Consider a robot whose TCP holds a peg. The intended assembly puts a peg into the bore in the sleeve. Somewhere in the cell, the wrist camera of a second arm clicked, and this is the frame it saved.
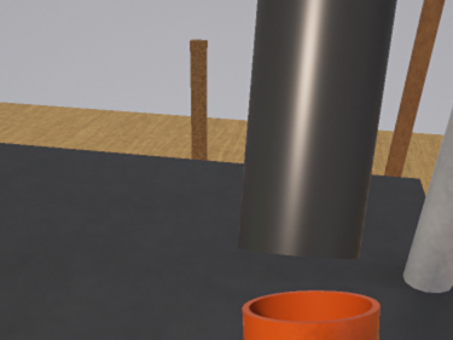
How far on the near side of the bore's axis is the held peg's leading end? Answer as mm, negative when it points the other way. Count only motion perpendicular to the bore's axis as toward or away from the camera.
-2
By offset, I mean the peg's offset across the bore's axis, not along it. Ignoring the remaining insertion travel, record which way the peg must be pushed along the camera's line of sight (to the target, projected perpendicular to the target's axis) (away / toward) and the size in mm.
Toward, 2 mm
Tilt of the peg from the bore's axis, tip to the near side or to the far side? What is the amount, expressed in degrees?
5 degrees to the near side
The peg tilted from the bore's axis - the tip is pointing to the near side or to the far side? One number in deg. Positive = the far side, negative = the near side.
-5
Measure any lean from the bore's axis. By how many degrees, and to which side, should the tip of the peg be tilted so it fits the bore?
7° to the right
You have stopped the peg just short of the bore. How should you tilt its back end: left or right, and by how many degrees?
Left, 7°
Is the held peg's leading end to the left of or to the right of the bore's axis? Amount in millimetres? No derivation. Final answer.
2 mm left
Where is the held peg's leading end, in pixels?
[297, 251]
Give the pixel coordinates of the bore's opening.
[309, 305]
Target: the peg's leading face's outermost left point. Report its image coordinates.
[237, 246]
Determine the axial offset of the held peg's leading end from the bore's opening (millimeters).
10
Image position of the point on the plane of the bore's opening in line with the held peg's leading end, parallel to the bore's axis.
[297, 303]
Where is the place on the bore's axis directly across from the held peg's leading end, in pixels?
[309, 252]
